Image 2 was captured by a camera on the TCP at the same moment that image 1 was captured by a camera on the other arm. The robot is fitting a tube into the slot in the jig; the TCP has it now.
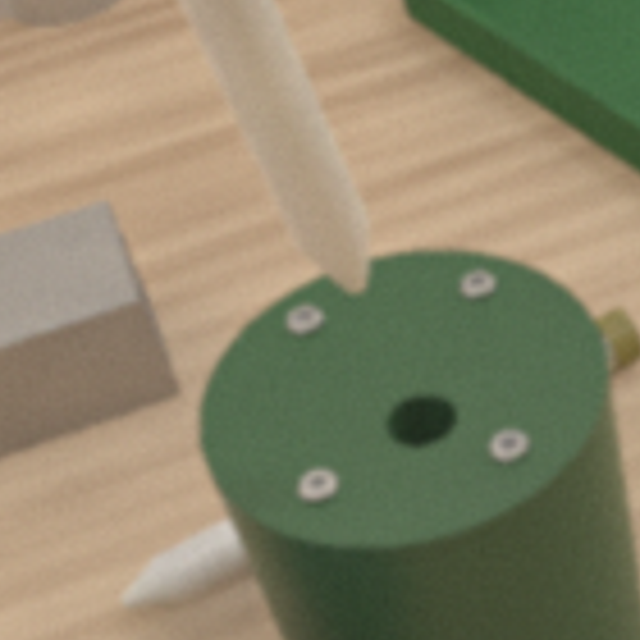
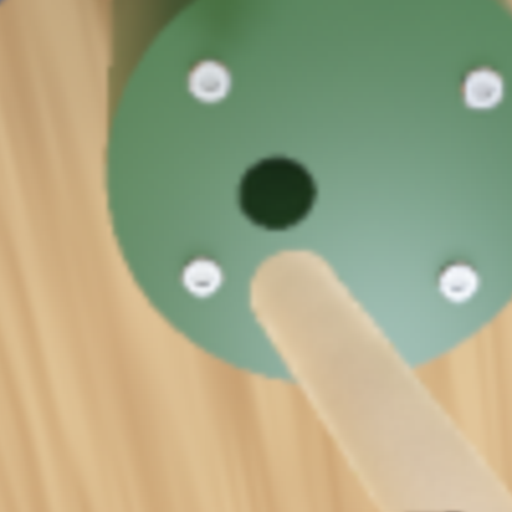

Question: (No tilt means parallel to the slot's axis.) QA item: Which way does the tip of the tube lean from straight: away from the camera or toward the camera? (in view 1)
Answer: The tip leans 9° toward the camera.
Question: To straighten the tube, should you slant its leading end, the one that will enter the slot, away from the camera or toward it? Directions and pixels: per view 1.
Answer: away
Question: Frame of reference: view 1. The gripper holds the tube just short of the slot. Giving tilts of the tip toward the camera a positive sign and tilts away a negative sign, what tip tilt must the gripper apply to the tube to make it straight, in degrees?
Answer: -9°
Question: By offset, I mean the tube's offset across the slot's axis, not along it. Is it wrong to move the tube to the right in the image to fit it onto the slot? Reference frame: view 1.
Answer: No
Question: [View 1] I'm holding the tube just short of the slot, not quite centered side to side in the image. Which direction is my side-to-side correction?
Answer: Rightward.
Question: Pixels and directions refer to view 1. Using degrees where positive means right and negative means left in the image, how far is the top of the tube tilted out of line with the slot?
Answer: -7°
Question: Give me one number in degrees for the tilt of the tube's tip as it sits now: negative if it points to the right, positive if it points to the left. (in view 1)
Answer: -7°
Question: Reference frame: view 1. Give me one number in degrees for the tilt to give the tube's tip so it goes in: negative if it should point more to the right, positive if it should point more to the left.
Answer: +7°
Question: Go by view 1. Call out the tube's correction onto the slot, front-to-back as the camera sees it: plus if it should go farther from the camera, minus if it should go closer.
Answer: +2 mm
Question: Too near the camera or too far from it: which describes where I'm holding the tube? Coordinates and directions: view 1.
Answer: Too near the camera.
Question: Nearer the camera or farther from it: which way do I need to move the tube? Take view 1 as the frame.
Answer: Farther from it.
